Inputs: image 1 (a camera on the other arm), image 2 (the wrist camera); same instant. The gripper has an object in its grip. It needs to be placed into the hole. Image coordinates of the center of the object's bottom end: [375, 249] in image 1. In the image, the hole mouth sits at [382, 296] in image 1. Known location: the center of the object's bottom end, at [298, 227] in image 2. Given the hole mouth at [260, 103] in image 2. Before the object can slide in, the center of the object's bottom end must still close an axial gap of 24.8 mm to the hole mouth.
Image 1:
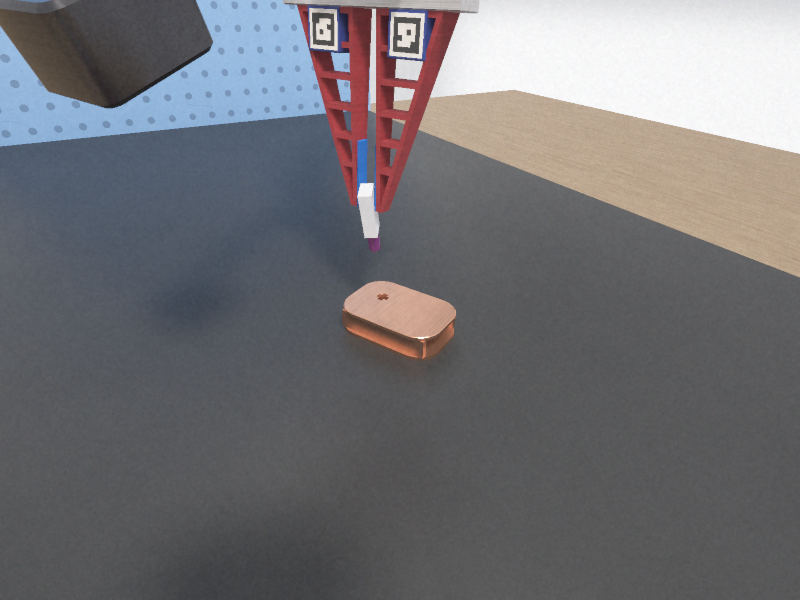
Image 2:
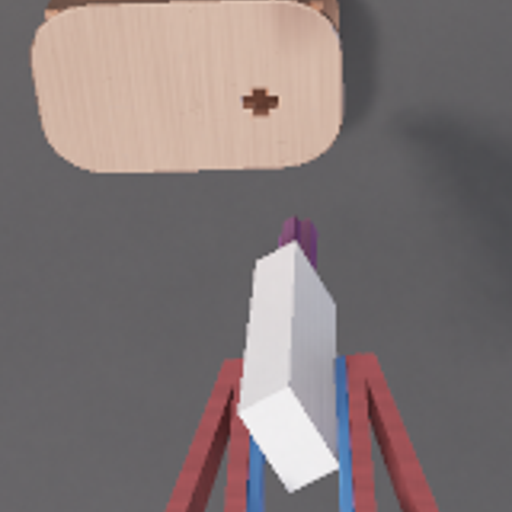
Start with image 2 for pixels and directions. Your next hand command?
Tilt the object's rear end 2 deg to the right and 13 deg further from the camera, pivoting on its tip. Twist it 29 deg clockwise, as seen from its rear end. Shift the object 7.2 mm to the left and 2.8 mm nearer to the camera. Then guide it straight in.

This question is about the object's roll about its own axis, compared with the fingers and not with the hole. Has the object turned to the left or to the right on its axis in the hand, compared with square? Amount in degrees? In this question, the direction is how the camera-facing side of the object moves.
Unclear from this view: probably between 45 deg left and 15 deg left. I'd look again from closer, or from another side.

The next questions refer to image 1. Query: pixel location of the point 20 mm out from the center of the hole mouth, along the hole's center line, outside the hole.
[382, 264]

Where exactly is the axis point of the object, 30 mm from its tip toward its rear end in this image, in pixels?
[367, 201]

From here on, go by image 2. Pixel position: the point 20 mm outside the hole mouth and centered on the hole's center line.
[254, 189]

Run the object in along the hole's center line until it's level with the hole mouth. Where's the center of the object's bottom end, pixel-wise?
[298, 116]

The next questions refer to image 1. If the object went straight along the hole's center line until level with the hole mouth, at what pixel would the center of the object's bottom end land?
[375, 290]

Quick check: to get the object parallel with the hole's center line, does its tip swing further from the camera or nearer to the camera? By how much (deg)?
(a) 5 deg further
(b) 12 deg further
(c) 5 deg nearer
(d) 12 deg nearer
d

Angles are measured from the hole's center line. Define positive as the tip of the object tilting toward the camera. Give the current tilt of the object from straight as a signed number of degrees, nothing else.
-12

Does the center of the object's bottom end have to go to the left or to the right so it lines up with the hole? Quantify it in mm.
Right, 3.9 mm

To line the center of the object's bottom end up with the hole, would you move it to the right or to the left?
Right
